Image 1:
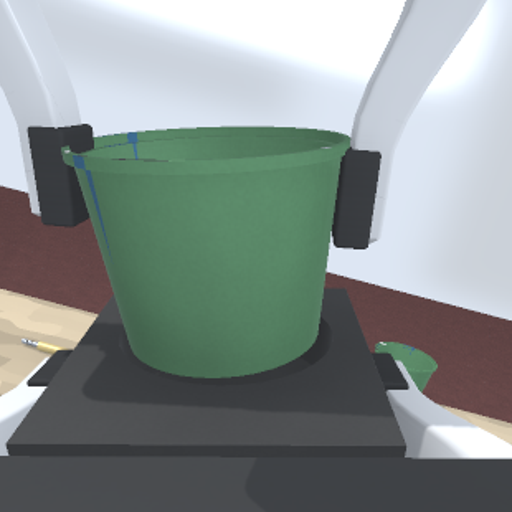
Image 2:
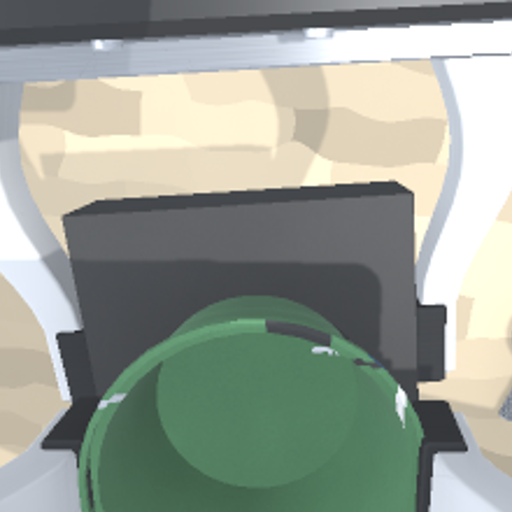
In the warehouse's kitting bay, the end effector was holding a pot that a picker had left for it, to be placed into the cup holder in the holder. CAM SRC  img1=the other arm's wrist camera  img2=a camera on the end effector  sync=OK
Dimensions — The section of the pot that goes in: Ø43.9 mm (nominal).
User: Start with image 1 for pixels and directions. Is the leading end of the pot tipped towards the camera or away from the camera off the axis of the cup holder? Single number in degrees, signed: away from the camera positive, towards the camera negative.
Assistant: 0.6

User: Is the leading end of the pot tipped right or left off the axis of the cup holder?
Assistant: Right

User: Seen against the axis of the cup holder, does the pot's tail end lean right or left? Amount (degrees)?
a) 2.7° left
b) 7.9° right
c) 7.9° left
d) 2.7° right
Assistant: a

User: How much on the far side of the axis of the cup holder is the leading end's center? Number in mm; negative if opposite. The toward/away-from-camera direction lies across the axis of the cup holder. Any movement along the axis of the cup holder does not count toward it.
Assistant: -6.2
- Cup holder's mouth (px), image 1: (228, 330)
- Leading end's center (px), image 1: (225, 329)
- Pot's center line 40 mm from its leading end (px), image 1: (210, 147)
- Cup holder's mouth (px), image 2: (261, 418)
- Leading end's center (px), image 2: (258, 397)
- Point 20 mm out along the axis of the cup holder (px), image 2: (257, 459)
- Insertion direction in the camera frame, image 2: [-0.07, -0.37, 0.93]
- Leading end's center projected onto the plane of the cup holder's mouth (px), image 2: (259, 391)
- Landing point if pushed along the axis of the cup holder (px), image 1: (225, 342)

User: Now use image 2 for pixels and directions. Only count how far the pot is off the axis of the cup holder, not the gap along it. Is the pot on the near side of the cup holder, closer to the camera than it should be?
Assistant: Yes

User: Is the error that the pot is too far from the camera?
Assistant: No

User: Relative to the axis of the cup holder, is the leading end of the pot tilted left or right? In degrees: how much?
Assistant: Left, 2.4°
